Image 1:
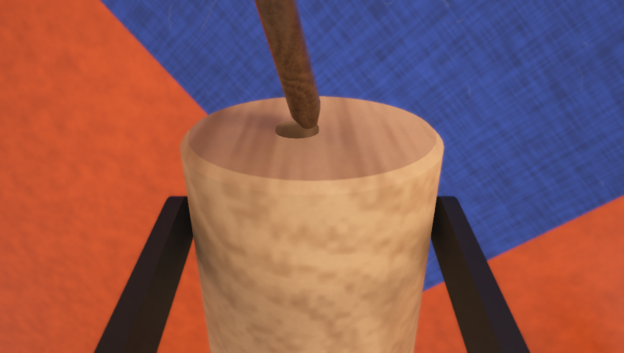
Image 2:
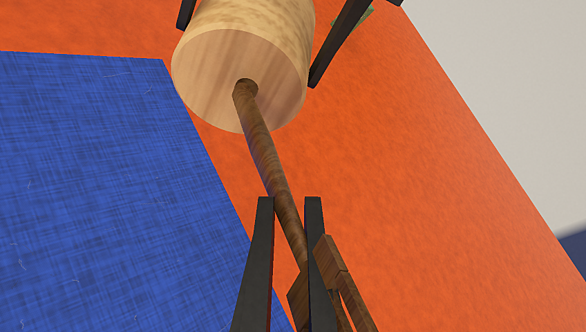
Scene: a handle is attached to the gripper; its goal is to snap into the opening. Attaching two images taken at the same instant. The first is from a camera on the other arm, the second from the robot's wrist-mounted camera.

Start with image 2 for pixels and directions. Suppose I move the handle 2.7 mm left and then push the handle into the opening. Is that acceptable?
Not yet. That move goes the wrong way. Tilt the handle's tail end 14.0° left and 22.5° away from the camera, pivoting on its leading end. Move the handle 2.7 mm right. Then push it straight in.
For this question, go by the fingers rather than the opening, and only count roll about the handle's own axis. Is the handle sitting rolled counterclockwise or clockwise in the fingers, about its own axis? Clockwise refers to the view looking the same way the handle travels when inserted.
clockwise
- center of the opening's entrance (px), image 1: (297, 129)
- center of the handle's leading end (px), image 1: (309, 120)
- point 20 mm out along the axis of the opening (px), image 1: (295, 39)
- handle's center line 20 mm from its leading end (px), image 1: (288, 44)
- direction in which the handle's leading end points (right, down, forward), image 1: [0.20, 0.64, 0.75]
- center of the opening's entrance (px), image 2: (245, 89)
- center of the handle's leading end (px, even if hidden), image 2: (239, 89)
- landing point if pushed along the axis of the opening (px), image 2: (240, 86)
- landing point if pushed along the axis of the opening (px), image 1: (309, 129)
